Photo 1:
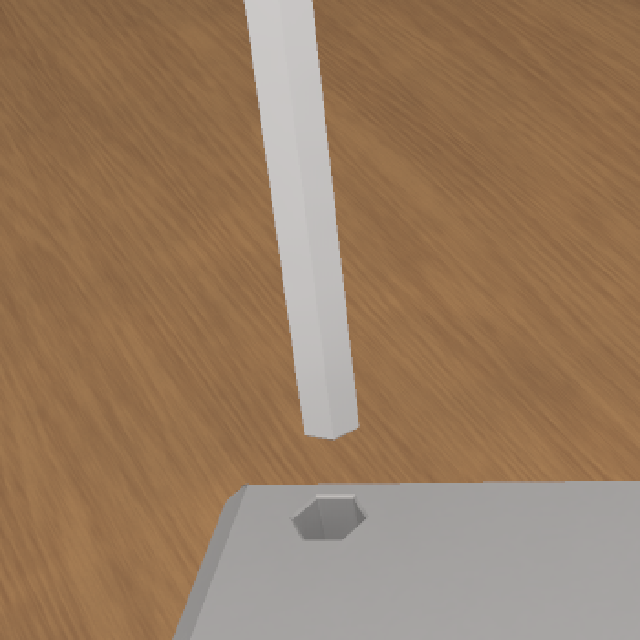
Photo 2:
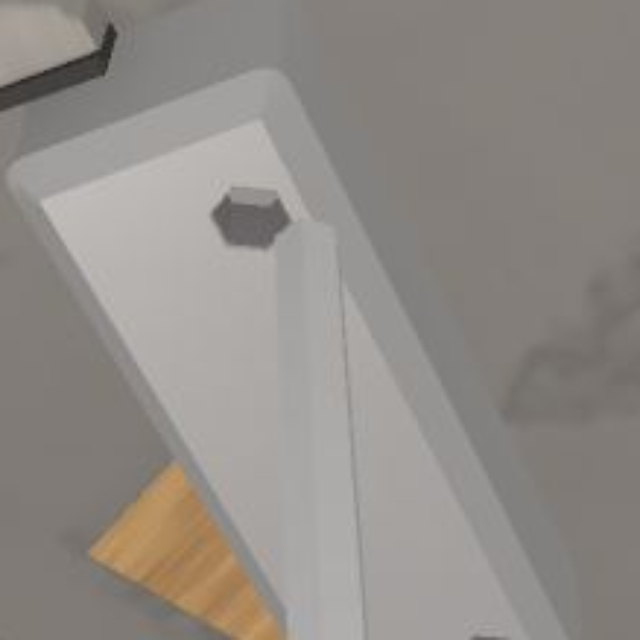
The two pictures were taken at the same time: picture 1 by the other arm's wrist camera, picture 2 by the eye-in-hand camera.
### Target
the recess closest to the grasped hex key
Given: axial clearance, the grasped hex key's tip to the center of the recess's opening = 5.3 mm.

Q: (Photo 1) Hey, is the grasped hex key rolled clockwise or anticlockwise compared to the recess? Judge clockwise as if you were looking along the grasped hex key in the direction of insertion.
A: Clockwise

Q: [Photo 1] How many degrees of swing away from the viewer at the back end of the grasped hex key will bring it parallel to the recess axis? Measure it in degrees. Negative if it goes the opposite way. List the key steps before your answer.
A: If it were straight, the grasped hex key would be seen about 54° from end-on
It's seen about 56° from end-on
Its back end leans 56 - 54 = 2° away from the viewer, so its leading end points toward the viewer
Answer: -2

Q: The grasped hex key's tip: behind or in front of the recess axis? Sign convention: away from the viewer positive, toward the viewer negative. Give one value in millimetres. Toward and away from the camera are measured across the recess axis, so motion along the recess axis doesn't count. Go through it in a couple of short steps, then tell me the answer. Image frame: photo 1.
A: Photo 1: leading end at (330,425), recess at (328,516)
Photo 2: leading end at (307,243), recess at (251,219)
Let g be the gap along the axis, d the offset away from photo 1's camera, and s the offset to the right in photo 1
s ≈ 1.3 mm
In photo 1 it looks 6.7 mm out along the axis: 0.77 g + 0.63 d - 0.01 s = 6.7
In photo 2 it looks 1.3 mm out along the axis: 0.55 g - 0.59 d + 0.6 s = 1.3
Solving: g = 5.4 mm, d = 4.1 mm
Answer: 4.1

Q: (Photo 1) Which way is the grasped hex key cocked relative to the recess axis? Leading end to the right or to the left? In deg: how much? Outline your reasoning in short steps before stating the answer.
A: Leading end at (330,425)
20 mm back along its center line: (300,178)
If it were straight, that would be at (287,182)
The difference has a component of 13.1 px to the right
At about 15.38 px/mm, that's 13.1 / 15.38 = 0.9 mm
Its back end leans asin(0.9 / 20) = 3° that way, so its leading end points to the left
Answer: Left, 3 degrees

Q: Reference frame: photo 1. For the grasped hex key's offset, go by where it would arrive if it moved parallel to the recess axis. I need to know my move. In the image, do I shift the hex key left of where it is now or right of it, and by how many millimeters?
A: Left of it, 1.3 mm

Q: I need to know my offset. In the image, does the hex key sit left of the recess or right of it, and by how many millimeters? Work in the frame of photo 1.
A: Right of it, 1.3 mm
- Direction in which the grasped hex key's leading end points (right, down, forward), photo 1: [-0.01, 0.84, 0.54]
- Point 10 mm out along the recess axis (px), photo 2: (245,303)
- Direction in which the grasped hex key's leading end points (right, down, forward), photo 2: [-0.04, -0.61, 0.79]
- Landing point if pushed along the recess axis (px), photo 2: (308,200)
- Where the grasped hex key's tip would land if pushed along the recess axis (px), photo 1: (340,480)
